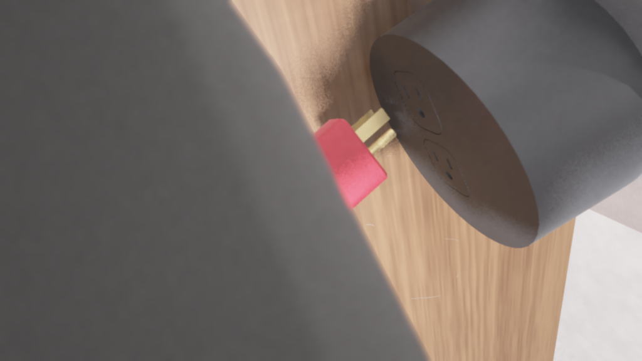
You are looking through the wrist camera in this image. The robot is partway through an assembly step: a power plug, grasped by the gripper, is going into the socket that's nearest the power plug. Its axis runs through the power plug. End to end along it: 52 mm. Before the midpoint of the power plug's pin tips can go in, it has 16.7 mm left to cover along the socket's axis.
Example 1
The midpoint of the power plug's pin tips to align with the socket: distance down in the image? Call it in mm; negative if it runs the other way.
+0.3
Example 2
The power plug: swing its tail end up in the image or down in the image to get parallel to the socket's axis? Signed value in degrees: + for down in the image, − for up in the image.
-8
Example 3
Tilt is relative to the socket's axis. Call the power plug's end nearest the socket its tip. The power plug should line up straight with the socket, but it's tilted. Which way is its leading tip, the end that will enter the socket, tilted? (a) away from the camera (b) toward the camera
a
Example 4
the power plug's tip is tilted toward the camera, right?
no
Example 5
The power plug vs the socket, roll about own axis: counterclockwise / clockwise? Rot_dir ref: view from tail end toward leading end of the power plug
counterclockwise
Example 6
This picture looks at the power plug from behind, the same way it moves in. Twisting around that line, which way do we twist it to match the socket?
Clockwise.
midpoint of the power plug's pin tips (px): x=386, y=122
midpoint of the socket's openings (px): x=416, y=102
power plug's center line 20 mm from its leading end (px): x=355, y=149
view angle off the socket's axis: 70°
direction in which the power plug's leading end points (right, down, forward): [0.75, -0.66, 0.03]
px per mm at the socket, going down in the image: 2.1
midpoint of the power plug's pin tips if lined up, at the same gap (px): x=386, y=122
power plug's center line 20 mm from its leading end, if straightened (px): x=351, y=145
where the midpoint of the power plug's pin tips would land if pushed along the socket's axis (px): x=416, y=102
